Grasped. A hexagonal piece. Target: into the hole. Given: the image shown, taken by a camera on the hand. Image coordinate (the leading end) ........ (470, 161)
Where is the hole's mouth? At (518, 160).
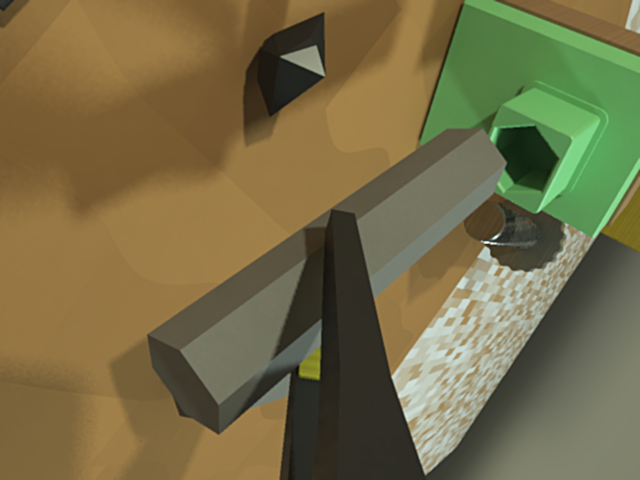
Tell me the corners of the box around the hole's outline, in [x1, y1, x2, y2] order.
[484, 126, 554, 191]

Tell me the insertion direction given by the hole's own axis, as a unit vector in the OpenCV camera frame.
[0.64, -0.38, 0.66]

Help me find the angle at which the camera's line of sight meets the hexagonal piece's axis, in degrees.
39.1

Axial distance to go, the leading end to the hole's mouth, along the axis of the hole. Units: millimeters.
19 mm

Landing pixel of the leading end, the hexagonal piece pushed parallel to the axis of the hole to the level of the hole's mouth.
(500, 142)

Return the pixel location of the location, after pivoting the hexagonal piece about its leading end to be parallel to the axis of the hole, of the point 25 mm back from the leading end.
(422, 191)

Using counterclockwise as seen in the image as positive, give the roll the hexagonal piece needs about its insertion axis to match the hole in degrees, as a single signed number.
2.4

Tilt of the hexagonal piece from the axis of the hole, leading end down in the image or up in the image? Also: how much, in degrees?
7.0° up

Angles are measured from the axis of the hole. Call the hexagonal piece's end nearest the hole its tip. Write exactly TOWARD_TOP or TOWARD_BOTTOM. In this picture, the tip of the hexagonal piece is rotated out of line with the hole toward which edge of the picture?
TOWARD_TOP

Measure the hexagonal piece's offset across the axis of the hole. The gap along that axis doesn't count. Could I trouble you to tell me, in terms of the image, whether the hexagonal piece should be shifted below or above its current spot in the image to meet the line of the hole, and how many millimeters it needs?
Below, 4 mm

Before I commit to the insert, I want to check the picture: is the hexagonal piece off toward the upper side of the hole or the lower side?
It's off toward the upper side in the picture.

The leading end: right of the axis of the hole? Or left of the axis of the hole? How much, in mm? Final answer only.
6 mm left

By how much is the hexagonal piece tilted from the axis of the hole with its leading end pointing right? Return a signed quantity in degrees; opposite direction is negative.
1.9

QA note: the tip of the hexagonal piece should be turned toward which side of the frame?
Left
